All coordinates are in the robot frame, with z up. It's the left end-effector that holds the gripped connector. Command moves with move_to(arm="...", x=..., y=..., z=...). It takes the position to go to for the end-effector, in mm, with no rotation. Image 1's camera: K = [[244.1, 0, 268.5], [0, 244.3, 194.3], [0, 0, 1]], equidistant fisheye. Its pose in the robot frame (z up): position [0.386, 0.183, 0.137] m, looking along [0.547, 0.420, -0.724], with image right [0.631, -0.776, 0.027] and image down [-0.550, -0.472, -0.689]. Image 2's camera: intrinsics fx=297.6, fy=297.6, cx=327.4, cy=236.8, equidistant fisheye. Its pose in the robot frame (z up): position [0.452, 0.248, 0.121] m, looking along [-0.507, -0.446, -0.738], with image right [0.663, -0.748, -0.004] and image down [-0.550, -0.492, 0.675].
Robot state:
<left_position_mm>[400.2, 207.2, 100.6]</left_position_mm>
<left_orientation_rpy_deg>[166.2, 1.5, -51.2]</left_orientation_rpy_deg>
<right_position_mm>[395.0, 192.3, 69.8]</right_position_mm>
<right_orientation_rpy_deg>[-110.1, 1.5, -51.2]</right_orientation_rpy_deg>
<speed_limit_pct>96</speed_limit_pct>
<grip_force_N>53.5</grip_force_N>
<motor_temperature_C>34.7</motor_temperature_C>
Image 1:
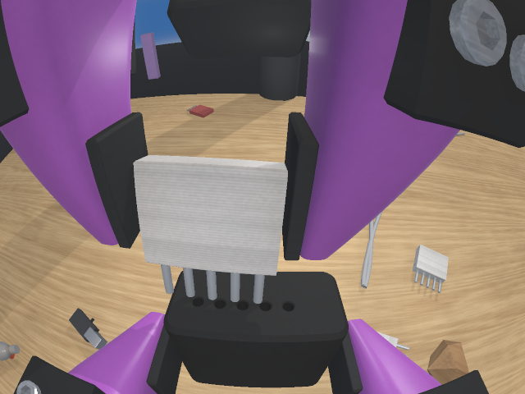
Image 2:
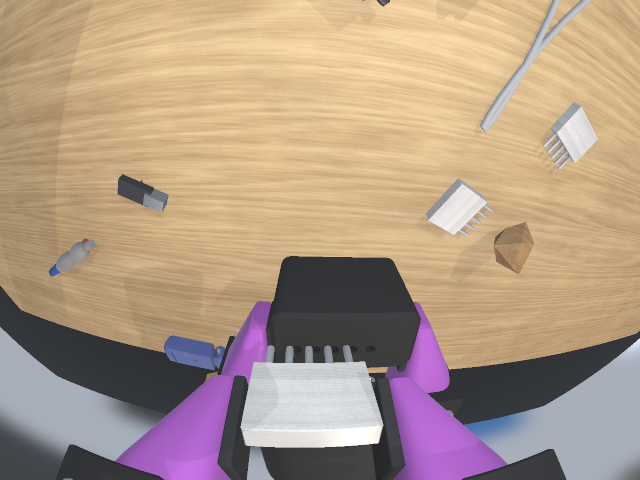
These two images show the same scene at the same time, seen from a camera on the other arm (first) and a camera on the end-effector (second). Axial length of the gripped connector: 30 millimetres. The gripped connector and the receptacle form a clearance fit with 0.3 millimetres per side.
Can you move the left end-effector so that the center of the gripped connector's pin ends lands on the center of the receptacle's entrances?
move_to(arm="left", x=403.4, y=201.0, z=100.2)
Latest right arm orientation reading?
[-110.1, 1.5, -51.2]
